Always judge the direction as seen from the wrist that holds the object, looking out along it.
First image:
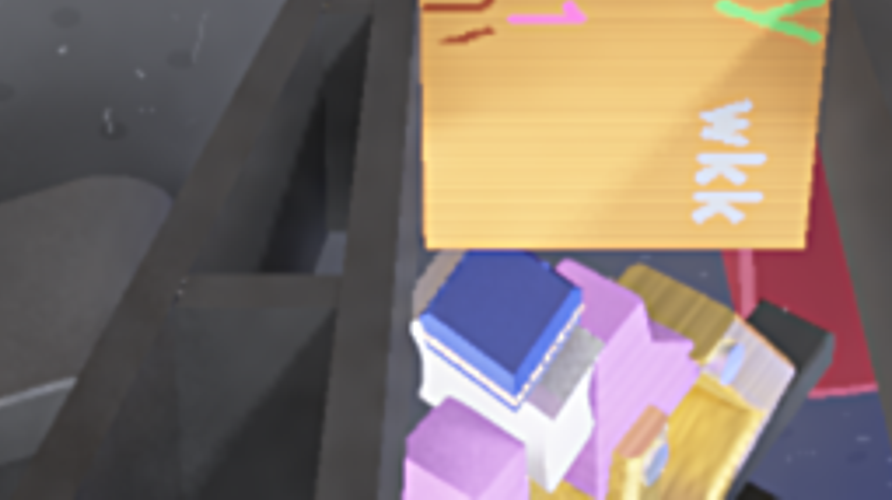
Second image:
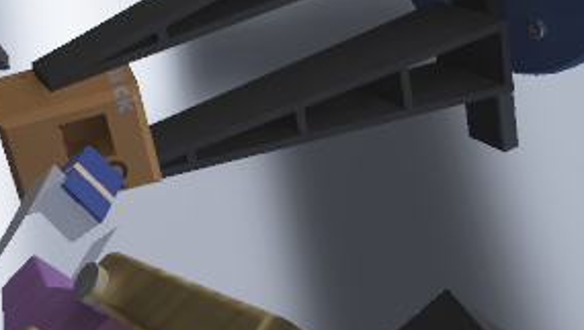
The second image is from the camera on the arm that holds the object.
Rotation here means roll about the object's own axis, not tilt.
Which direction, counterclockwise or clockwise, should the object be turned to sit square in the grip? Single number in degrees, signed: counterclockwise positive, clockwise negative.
3
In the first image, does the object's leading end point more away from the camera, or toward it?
toward
